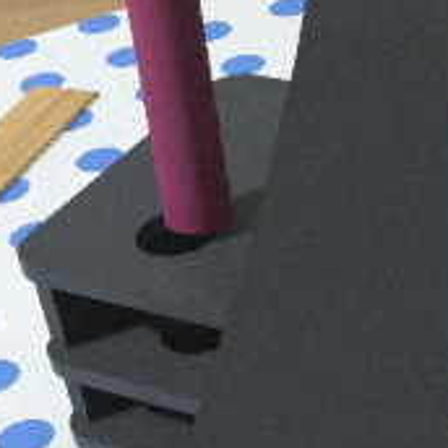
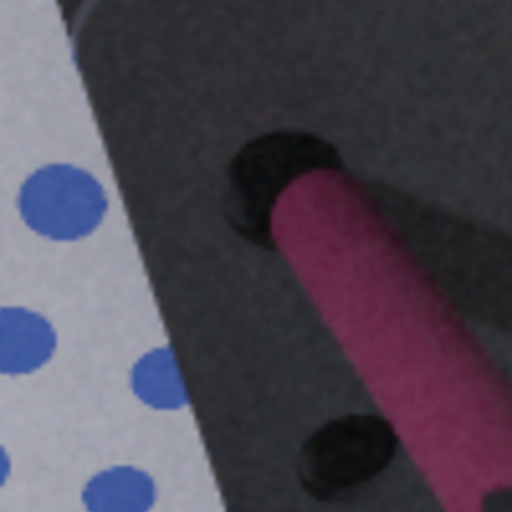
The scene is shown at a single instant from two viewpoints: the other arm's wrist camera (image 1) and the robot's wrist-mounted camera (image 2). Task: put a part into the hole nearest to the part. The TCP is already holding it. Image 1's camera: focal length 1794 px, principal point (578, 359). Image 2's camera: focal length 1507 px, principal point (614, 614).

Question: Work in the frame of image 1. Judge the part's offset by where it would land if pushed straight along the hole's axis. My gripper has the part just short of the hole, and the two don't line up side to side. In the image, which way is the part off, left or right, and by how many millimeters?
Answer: Right, 4 mm

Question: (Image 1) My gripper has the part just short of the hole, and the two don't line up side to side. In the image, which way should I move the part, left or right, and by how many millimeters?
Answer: Left, 4 mm

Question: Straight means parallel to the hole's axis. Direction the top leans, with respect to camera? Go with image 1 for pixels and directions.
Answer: Away from the camera.

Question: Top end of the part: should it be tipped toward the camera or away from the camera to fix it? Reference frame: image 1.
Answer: toward

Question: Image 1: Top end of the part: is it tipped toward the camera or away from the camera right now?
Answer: away

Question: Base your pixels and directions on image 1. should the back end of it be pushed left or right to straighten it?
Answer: left
